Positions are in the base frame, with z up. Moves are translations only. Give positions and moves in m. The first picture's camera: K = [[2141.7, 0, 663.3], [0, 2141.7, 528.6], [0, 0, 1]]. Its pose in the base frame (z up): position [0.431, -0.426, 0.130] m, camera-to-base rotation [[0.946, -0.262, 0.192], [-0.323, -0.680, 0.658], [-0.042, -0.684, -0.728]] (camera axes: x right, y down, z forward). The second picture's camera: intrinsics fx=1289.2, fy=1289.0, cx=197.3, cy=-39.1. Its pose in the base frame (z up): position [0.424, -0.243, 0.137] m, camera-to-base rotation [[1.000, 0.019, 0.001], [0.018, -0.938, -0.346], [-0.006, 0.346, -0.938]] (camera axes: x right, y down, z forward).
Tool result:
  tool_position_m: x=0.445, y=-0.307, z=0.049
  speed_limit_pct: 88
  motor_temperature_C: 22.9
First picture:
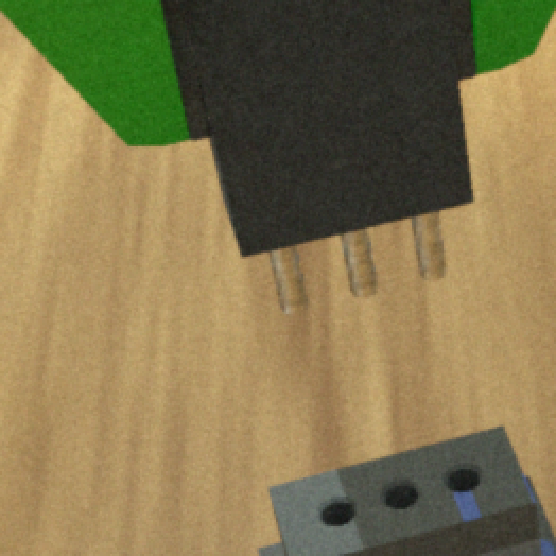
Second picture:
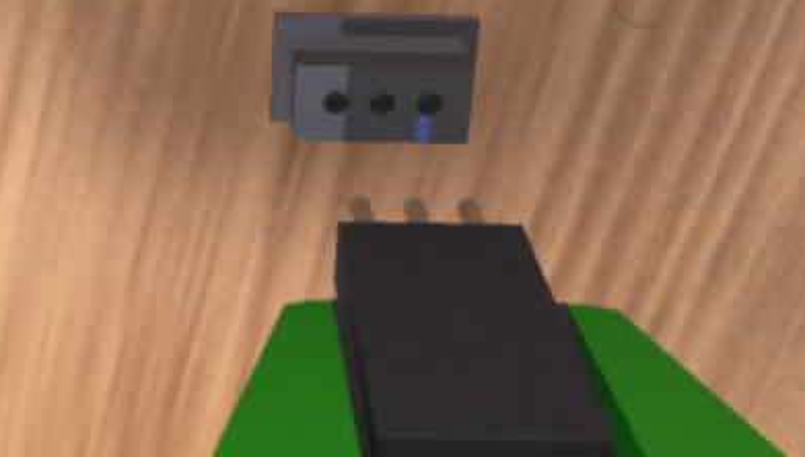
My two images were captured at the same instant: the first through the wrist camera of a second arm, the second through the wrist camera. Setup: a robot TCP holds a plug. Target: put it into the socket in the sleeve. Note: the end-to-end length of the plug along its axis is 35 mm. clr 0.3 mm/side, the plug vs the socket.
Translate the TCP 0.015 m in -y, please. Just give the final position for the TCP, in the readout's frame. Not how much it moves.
x=0.445, y=-0.322, z=0.049
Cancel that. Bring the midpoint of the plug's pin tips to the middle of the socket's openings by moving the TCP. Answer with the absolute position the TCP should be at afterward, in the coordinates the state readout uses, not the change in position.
x=0.445, y=-0.307, z=0.028
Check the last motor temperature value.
22.9 C
